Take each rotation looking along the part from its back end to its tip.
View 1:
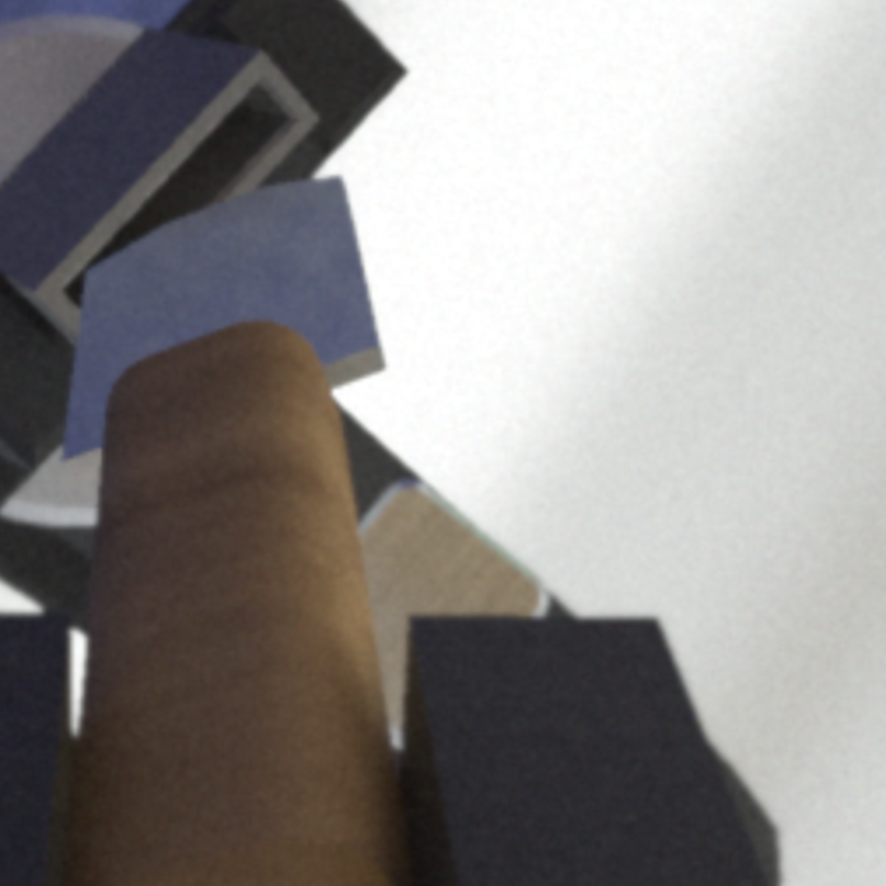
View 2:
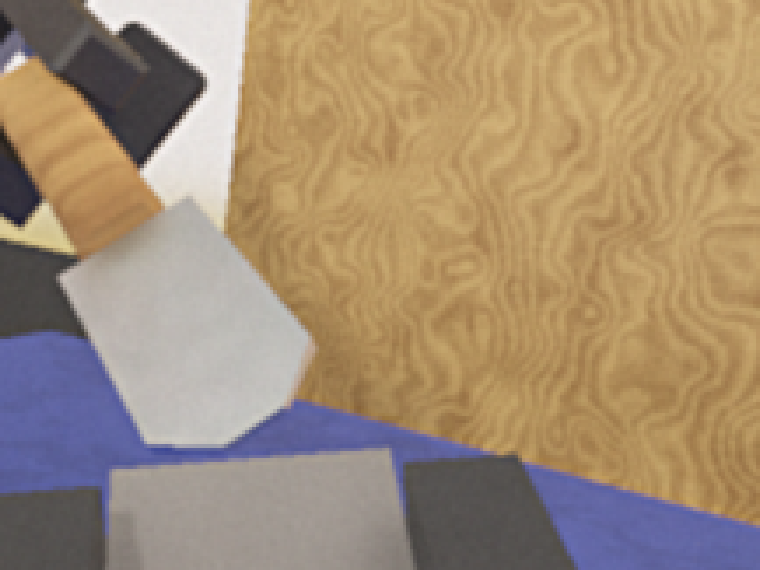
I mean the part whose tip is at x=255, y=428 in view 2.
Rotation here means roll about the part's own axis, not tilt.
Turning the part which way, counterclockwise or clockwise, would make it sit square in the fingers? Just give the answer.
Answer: clockwise
